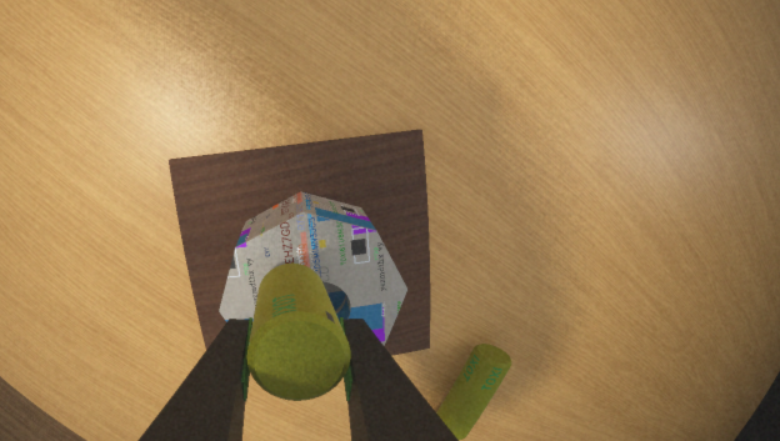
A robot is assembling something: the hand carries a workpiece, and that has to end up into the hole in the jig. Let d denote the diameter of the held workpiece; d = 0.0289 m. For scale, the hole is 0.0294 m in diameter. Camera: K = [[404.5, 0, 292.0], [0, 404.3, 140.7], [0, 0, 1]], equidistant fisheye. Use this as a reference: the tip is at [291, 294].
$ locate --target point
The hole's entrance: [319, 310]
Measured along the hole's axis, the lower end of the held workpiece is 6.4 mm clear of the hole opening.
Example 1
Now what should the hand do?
Tilt the workpiece's rear end 2.6° left and 9.8° away from the camera, pivoting on its tip. Shift the workpiece 11.7 mm right and 12.6 mm away from the camera. Then slide it straight in.
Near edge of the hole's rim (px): [317, 281]
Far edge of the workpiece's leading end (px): [293, 320]
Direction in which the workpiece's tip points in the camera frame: [-0.03, 0.09, 1.00]
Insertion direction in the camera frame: [0.00, -0.08, 1.00]
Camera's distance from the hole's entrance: 19.1 cm
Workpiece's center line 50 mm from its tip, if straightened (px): [291, 360]
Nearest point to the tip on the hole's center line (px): [319, 316]
